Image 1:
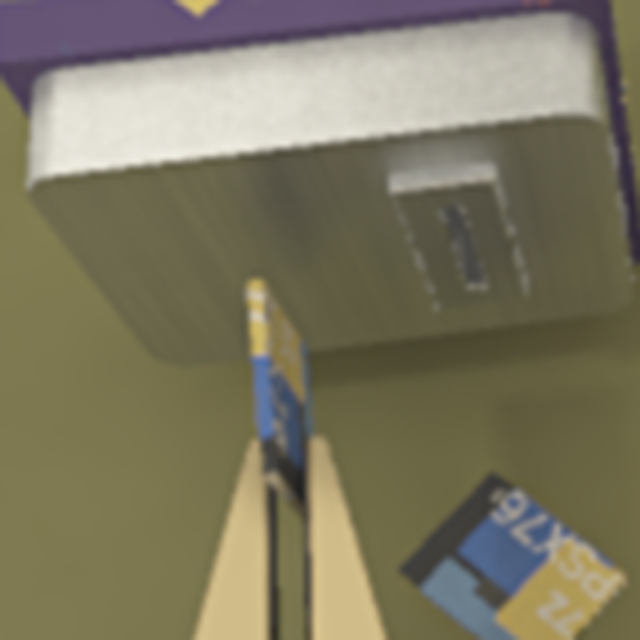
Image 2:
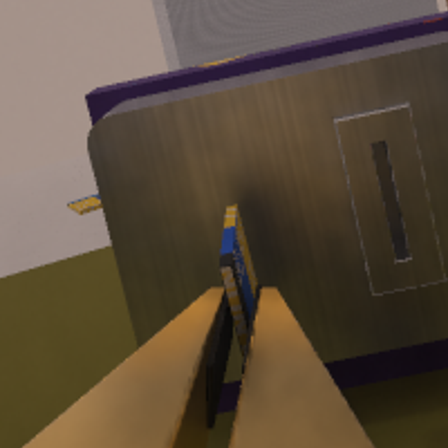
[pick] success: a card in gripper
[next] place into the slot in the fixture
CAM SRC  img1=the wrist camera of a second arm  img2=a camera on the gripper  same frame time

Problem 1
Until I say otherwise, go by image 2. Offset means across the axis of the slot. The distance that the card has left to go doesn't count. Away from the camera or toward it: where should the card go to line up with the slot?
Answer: Toward it
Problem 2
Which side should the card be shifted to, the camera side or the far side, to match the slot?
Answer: The camera side, 10.3 mm.
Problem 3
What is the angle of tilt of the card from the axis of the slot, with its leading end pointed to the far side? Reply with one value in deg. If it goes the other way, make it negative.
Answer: -1.4
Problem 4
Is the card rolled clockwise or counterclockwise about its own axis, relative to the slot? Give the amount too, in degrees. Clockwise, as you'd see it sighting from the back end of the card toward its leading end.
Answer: 0.9° counterclockwise
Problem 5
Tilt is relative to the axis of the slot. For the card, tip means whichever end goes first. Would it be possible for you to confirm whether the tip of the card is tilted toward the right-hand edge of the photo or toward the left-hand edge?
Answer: It is tilted toward the left-hand edge.
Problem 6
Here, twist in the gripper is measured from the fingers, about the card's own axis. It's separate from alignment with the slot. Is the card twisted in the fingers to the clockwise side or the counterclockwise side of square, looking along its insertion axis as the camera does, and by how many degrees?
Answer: the counterclockwise side, 13.1 degrees
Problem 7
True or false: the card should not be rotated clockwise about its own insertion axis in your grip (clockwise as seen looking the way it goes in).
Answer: False
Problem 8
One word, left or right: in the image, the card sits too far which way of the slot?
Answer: left
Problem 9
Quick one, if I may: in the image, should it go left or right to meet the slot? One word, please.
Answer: right
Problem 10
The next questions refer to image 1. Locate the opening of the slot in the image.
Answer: (464, 248)
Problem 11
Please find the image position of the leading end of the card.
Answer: (278, 315)
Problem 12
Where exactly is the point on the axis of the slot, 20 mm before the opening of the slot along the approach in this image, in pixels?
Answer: (472, 359)
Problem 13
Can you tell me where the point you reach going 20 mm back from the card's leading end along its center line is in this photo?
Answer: (287, 429)
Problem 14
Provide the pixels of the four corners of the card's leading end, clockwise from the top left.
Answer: (247, 281), (261, 279), (305, 346), (293, 348)
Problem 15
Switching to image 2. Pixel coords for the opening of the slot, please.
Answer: (390, 201)
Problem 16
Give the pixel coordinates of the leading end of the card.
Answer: (246, 262)
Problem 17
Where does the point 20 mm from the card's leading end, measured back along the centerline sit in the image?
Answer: (244, 304)
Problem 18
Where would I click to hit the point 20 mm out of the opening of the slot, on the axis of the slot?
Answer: (400, 232)
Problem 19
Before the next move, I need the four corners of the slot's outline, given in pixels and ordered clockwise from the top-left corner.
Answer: (371, 144), (385, 141), (410, 258), (396, 261)
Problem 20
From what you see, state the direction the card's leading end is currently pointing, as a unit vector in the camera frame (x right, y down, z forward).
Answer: [-0.03, -0.15, 0.99]
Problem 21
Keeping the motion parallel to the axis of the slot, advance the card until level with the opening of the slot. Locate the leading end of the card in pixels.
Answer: (248, 253)
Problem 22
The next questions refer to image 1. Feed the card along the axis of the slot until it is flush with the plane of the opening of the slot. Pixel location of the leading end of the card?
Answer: (277, 286)
